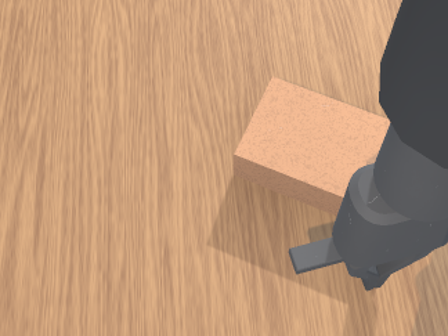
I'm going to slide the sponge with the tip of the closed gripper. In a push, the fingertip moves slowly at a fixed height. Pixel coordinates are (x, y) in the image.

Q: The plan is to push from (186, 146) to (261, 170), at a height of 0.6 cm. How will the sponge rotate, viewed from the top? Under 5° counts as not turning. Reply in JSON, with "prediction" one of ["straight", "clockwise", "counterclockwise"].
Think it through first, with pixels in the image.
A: In the image, it goes mostly right.
The center of mass is at (323, 152). Projected to the push's height, it's at (322, 158).
The push's line passes below the center of mass.
Pushing right, below the center of mass, turns it counterclockwise.
Answer: {"prediction": "counterclockwise"}
